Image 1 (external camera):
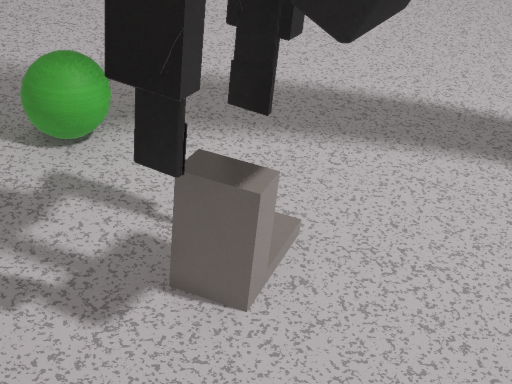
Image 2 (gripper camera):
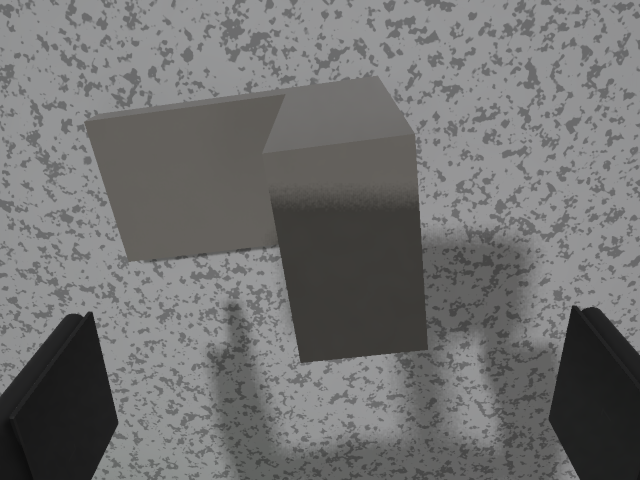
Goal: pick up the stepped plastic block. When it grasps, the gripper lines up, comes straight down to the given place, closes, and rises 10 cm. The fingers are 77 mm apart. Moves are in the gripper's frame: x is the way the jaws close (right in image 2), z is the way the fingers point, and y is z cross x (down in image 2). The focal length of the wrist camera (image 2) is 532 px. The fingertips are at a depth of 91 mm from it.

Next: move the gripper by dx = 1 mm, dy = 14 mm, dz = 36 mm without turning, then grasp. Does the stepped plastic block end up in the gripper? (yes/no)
yes

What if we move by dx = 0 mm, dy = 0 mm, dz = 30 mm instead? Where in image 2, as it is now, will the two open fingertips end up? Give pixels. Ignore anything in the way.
(156, 284) and (505, 279)
